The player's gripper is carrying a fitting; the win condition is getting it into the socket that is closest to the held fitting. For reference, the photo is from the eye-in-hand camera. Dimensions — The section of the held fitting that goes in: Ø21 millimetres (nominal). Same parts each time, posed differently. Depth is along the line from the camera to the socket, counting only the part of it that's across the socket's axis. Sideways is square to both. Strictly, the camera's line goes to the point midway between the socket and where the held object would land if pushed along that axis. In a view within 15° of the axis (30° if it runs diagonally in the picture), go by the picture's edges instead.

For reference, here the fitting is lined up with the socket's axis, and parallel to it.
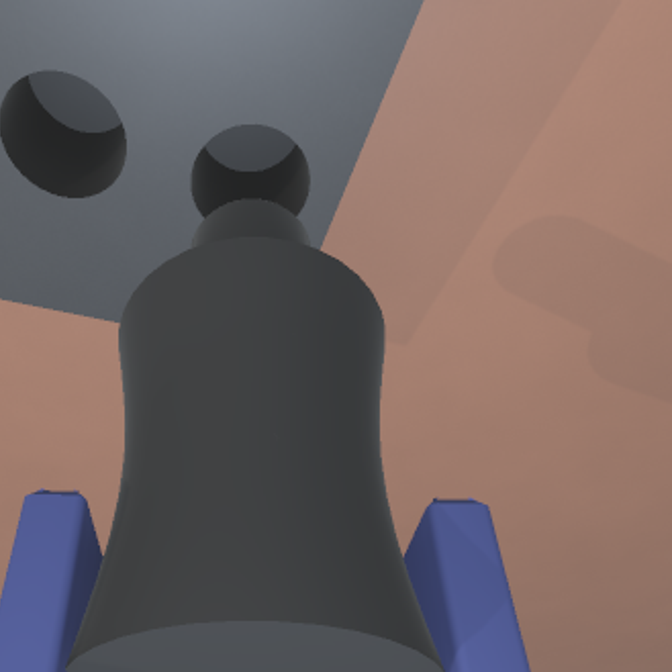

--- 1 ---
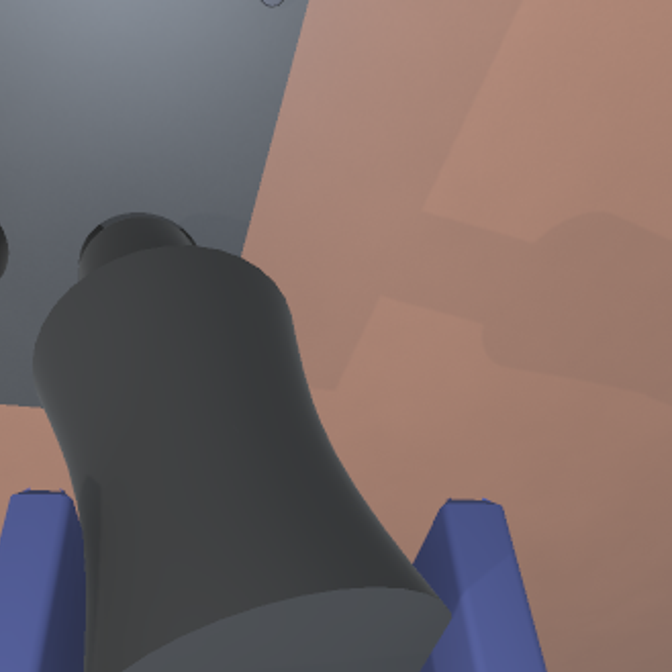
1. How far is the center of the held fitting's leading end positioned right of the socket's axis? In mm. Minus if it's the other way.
-0.6
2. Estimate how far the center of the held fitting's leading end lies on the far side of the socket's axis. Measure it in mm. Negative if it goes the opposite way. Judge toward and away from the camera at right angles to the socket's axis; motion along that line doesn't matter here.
-5.0
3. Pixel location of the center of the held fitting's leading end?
(138, 270)
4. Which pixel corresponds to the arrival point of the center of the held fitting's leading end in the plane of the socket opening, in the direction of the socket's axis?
(138, 245)
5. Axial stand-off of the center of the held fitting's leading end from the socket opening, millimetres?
7.5 mm

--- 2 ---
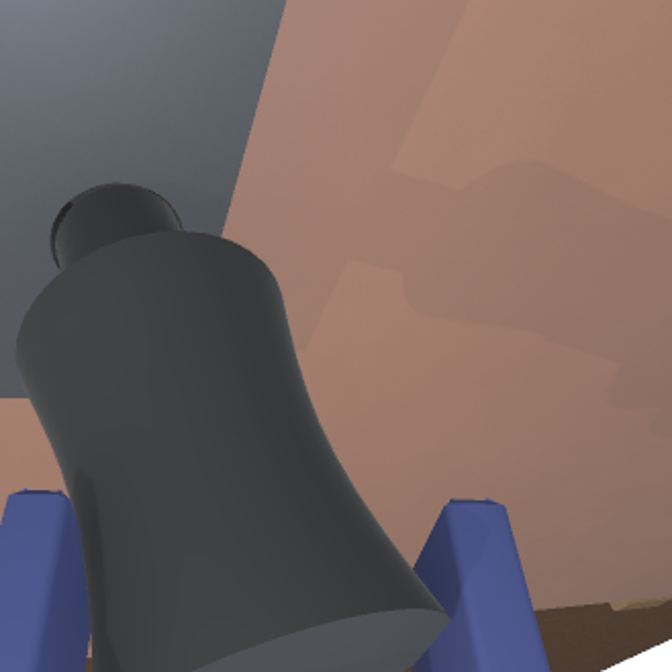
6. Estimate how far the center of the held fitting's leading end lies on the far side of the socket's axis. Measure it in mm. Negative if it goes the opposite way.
-3.3
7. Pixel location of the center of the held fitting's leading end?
(117, 240)
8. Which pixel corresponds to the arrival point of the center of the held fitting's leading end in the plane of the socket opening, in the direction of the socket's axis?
(115, 228)
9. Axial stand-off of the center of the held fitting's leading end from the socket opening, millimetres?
3.2 mm

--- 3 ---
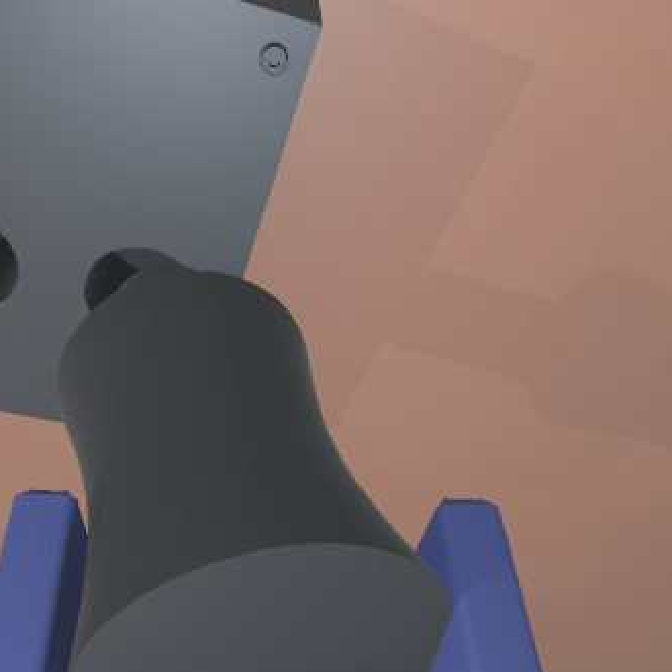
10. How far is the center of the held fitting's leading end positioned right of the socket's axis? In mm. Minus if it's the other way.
4.9
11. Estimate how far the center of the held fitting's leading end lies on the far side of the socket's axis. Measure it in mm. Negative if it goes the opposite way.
-4.1
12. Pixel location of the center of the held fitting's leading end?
(166, 314)
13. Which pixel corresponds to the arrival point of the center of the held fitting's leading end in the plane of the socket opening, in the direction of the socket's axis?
(169, 287)
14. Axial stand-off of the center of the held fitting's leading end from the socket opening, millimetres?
8.4 mm

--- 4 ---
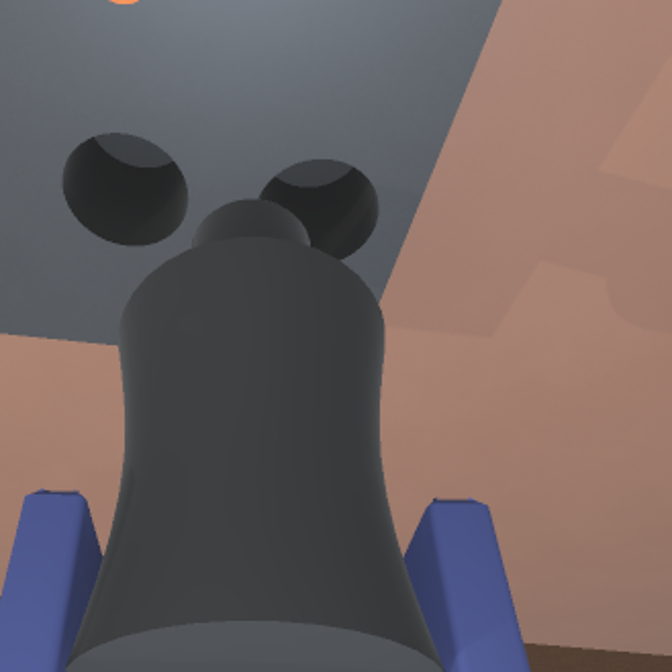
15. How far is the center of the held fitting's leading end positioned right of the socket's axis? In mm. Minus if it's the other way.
-11.9
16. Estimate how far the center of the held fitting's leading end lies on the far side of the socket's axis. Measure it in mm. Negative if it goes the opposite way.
-3.3
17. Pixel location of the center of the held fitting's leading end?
(250, 252)
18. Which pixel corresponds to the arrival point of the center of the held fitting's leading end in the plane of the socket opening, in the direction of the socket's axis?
(252, 204)
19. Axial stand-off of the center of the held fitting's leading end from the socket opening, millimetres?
13.1 mm

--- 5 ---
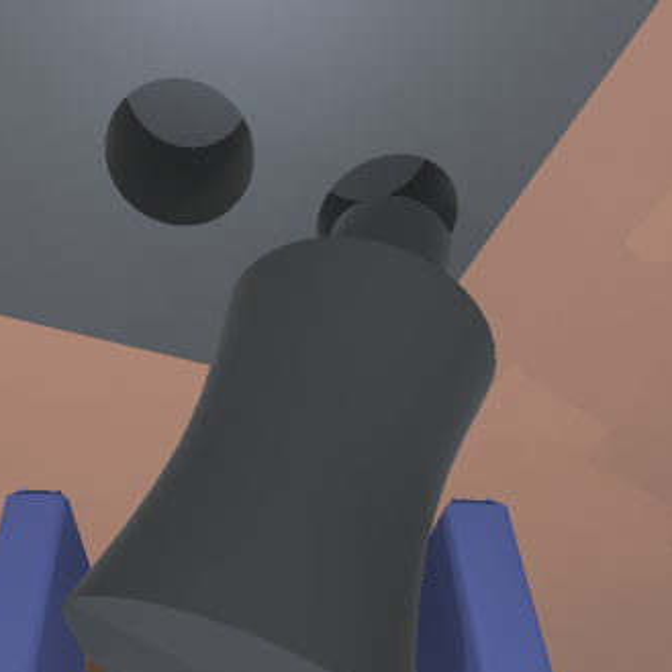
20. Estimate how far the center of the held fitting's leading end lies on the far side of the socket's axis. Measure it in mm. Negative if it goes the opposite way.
3.1
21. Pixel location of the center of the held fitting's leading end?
(390, 250)
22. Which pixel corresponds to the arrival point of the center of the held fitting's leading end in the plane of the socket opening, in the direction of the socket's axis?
(388, 238)
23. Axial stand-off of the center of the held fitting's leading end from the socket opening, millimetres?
3.5 mm

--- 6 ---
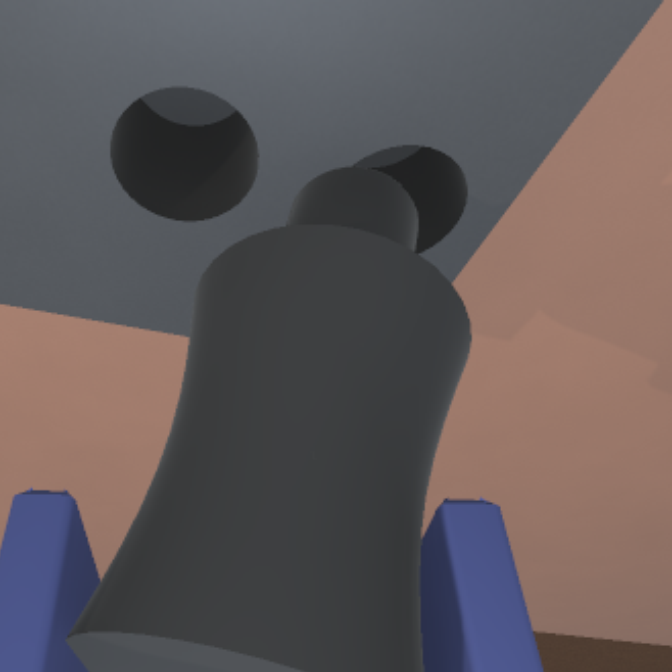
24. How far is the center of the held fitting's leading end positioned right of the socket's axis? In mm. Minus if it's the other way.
-6.8
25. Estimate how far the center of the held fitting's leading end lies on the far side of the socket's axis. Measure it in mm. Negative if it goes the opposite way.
-2.2
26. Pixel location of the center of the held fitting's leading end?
(353, 222)
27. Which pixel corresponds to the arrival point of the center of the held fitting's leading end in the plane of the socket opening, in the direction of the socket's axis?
(352, 207)
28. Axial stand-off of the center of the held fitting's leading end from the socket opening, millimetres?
3.5 mm

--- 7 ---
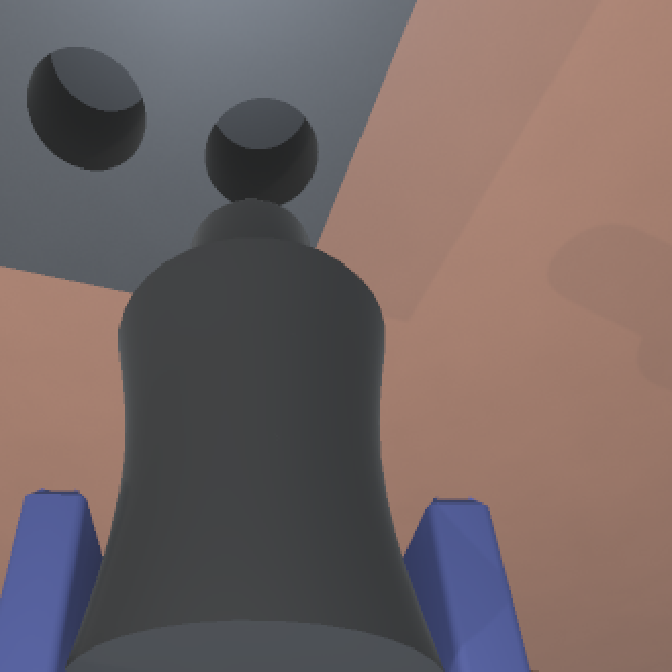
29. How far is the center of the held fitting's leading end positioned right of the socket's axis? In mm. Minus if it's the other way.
-2.3
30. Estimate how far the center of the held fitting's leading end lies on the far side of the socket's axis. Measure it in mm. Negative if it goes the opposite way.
-1.0
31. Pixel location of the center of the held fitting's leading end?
(250, 252)
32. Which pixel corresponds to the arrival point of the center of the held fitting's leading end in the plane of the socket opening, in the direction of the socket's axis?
(250, 153)
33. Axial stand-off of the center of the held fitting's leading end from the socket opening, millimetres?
33.6 mm
